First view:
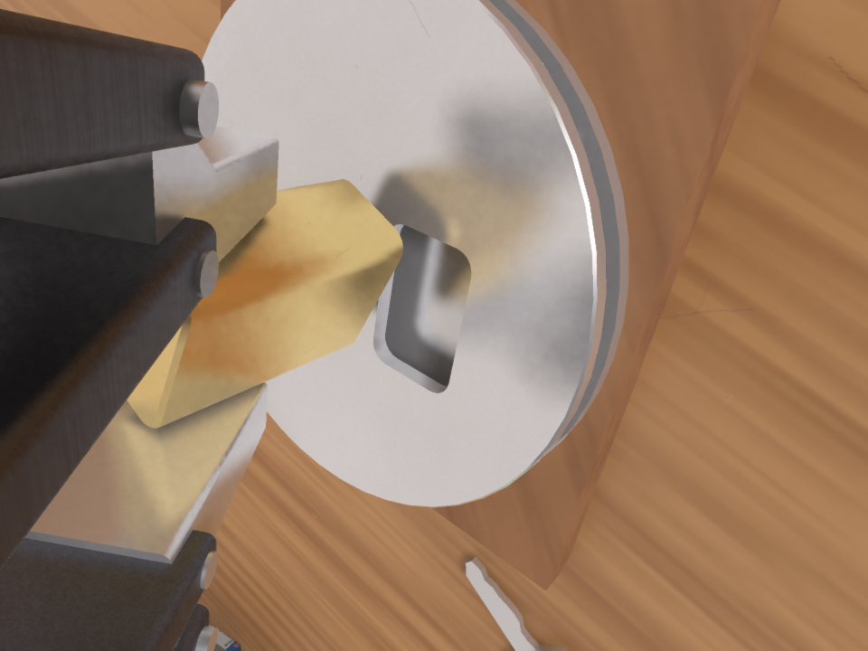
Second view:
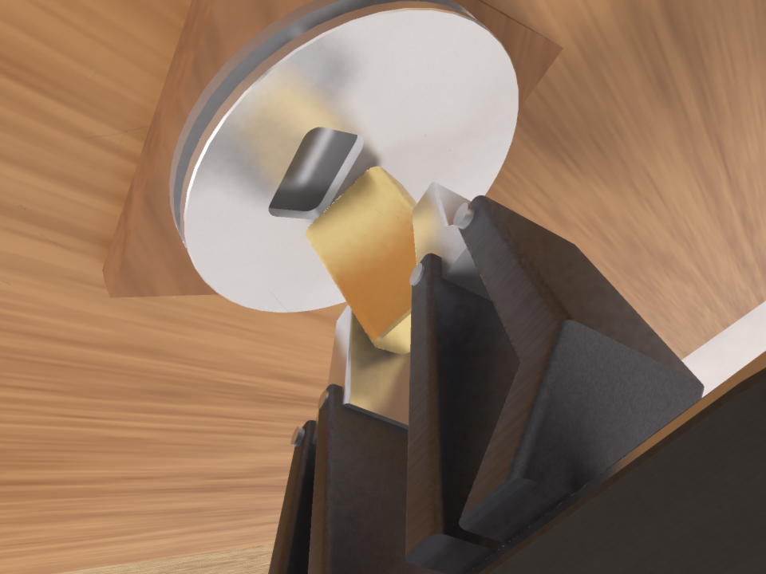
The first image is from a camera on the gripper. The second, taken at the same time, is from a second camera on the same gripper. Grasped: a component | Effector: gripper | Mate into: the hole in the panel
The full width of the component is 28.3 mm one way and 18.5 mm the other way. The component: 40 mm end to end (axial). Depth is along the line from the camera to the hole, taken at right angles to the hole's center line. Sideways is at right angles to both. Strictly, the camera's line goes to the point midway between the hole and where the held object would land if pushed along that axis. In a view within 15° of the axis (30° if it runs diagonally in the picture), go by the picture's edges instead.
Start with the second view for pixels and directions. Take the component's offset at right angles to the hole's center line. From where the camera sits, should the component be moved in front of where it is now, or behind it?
in front
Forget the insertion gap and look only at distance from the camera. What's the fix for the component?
Move it toward the camera.
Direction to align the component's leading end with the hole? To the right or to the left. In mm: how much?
3.3 mm left
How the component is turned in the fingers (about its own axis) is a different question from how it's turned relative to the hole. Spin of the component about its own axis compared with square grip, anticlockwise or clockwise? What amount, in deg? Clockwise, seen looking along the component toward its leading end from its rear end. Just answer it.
22° clockwise
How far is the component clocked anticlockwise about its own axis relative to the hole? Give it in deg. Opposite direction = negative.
-22
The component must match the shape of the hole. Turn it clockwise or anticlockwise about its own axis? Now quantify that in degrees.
22° anticlockwise
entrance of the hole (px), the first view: (418, 311)
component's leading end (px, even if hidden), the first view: (346, 265)
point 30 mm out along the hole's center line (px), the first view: (286, 366)
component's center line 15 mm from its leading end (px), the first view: (280, 286)
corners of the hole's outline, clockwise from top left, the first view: (389, 218), (475, 257), (445, 400), (371, 355)
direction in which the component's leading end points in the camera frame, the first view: [0.62, -0.29, 0.73]
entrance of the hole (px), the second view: (316, 176)
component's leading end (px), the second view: (354, 210)
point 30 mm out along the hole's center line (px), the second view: (370, 256)
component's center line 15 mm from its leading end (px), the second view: (380, 247)
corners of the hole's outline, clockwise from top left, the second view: (310, 124), (368, 137), (320, 220), (263, 215)
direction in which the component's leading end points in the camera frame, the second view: [-0.49, -0.72, 0.49]
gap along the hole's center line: 5.9 mm
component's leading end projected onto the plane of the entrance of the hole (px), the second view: (344, 196)
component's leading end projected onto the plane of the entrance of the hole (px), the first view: (369, 258)
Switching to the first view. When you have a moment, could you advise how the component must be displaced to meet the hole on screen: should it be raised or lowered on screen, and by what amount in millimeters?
Lowered, 11.9 mm
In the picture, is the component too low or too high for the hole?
It's too high in the picture.
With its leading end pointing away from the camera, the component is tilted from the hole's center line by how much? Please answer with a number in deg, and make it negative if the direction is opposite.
0
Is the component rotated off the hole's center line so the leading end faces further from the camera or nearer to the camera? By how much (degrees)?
0°
